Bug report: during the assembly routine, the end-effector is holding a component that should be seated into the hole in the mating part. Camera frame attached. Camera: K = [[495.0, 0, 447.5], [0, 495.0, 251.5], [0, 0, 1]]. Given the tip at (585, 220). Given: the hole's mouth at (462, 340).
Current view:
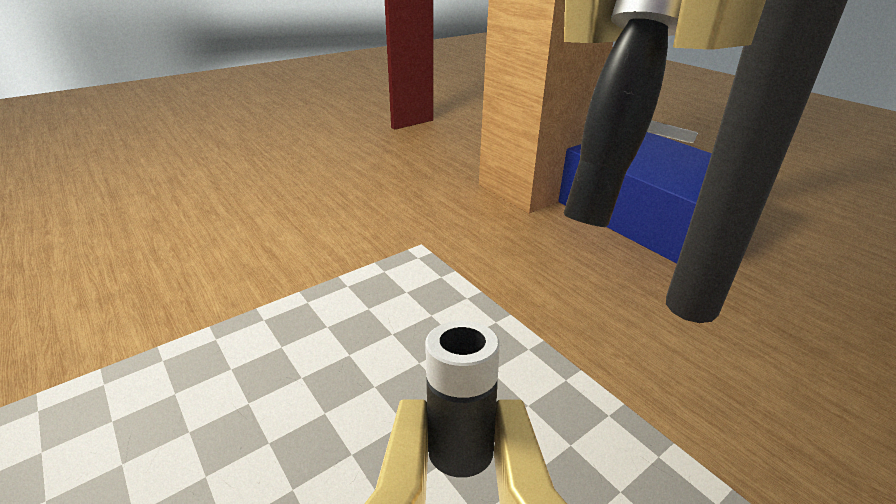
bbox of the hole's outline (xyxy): [439, 327, 485, 354]
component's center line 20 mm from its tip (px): (621, 106)
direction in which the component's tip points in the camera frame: [-0.24, 0.94, 0.26]
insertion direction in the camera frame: [0.00, 0.90, 0.44]
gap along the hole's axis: 25 mm
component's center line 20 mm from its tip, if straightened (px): (600, 104)
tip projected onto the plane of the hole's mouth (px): (569, 335)

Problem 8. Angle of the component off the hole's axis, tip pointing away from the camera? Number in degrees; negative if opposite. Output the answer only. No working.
-13

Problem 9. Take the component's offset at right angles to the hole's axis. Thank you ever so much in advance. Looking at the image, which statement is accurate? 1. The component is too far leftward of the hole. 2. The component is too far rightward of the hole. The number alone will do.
2

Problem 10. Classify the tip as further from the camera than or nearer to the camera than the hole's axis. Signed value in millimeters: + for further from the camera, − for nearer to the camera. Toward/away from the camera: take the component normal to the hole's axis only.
+5

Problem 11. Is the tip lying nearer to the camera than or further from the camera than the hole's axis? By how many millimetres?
5 mm further

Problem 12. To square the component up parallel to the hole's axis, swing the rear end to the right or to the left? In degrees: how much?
12 deg left

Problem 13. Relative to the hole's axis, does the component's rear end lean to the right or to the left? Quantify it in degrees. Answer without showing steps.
12 deg right
